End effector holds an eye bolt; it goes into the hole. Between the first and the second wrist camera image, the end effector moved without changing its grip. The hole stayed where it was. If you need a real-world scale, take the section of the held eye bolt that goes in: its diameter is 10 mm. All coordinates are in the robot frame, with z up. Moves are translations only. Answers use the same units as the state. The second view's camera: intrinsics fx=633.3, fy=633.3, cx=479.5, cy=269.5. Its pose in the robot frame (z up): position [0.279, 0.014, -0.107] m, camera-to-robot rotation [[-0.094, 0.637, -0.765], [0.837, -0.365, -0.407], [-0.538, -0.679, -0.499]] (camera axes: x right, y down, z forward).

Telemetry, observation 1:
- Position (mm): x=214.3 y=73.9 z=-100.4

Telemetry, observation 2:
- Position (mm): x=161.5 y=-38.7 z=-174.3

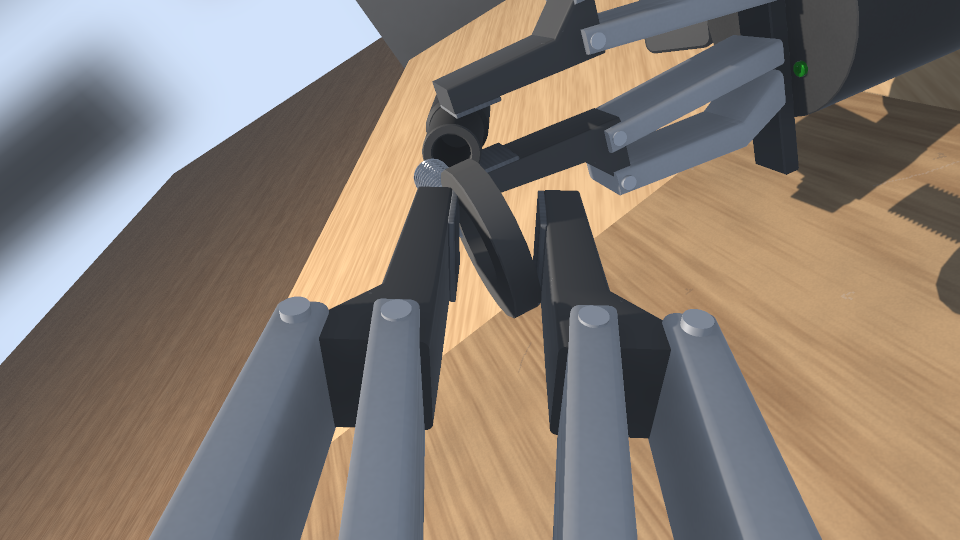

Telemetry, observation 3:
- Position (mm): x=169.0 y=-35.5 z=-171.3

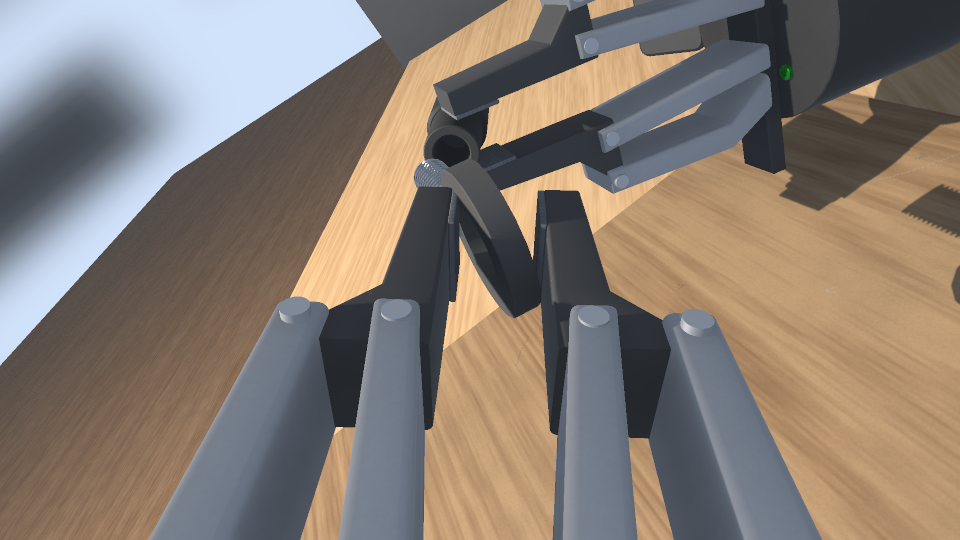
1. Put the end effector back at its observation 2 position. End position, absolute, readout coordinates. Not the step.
x=161.5 y=-38.7 z=-174.3
